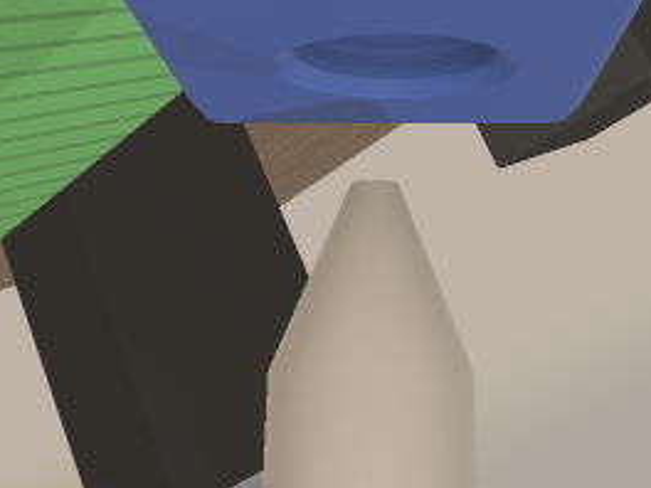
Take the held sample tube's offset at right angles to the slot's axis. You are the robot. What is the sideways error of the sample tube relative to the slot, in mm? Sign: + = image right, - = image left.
-1.5 mm

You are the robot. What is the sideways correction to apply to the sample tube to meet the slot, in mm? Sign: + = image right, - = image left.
+1.5 mm

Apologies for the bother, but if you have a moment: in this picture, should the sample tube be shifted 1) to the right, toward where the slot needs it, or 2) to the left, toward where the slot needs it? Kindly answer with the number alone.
1

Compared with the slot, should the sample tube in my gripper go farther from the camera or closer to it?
It should go closer to the camera.
